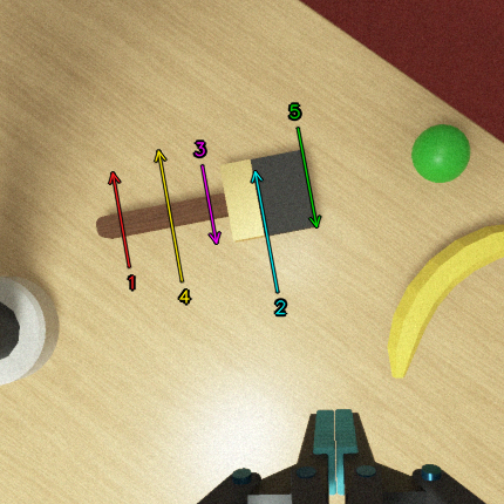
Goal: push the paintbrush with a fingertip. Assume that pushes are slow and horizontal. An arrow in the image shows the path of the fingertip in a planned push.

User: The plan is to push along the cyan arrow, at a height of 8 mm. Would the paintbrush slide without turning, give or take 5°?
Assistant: No.

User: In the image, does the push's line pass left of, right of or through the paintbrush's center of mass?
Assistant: Right of it

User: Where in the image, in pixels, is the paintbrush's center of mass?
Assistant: (233, 203)

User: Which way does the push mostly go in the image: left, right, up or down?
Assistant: up
